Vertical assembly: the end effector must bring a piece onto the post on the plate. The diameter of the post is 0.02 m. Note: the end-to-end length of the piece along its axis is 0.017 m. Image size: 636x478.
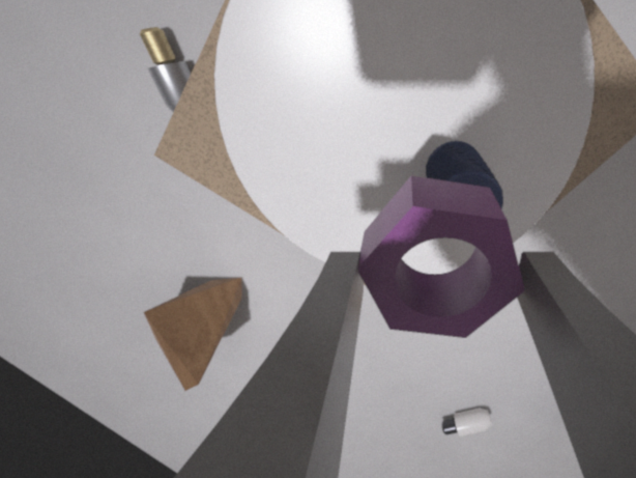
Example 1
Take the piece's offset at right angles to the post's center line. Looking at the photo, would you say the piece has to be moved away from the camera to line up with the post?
No
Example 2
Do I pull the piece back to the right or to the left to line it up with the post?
right
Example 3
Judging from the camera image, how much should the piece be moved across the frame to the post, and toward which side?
10.7 mm toward the right
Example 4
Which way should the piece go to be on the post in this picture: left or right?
right
